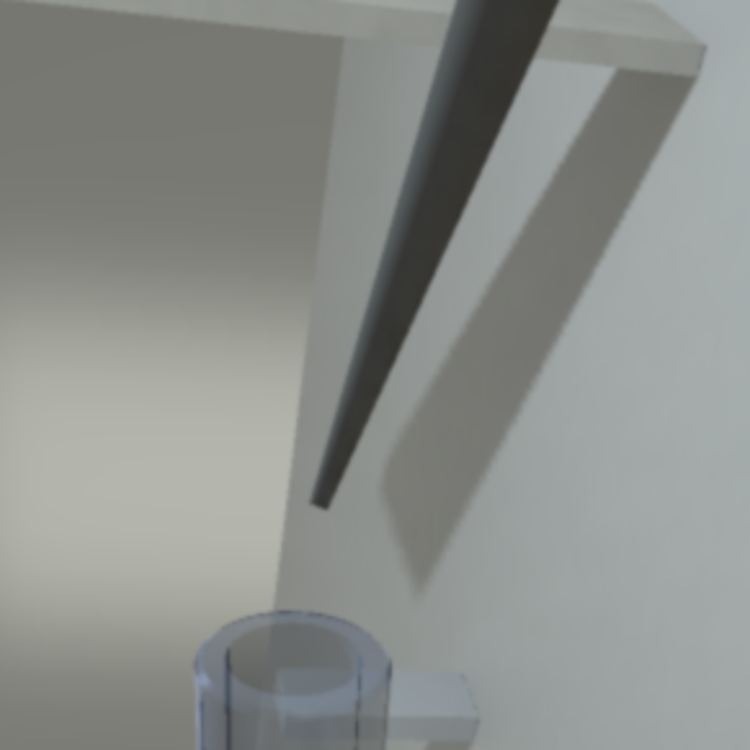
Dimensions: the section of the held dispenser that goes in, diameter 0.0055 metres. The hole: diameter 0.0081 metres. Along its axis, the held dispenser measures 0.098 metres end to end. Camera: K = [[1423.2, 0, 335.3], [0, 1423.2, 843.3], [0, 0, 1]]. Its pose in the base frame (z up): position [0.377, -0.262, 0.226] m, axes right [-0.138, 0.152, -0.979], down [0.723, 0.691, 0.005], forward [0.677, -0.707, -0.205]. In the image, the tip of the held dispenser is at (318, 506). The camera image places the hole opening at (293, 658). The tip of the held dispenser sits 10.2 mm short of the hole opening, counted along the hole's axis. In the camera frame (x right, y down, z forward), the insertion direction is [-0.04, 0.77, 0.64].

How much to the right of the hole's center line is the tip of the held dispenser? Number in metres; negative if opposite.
+0.0012
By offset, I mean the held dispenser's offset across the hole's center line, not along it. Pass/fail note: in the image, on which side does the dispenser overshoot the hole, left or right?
Right
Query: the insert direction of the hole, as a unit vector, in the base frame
[0.99, 0.07, -0.09]
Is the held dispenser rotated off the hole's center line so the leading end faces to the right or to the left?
left
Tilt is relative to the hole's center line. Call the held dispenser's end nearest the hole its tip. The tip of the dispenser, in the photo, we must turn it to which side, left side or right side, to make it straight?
right
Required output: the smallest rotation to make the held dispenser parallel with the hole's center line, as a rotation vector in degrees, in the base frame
[-3, 23, -18]
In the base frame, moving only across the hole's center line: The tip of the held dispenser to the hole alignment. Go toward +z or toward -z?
+z
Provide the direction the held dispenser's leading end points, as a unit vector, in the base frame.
[0.88, 0.36, 0.30]
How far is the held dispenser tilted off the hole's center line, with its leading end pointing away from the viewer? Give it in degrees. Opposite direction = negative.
-22.0
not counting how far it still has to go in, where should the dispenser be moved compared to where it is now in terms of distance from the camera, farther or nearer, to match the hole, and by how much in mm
farther, 0.7 mm
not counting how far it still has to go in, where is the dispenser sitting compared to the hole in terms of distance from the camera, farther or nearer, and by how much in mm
nearer, 0.7 mm
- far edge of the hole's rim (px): (295, 622)
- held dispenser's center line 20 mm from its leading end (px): (458, 129)
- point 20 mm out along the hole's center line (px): (300, 321)
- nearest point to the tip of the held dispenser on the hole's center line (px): (297, 500)
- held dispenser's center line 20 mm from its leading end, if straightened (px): (331, 103)
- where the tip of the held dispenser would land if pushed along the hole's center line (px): (313, 665)
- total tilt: 28.9 degrees
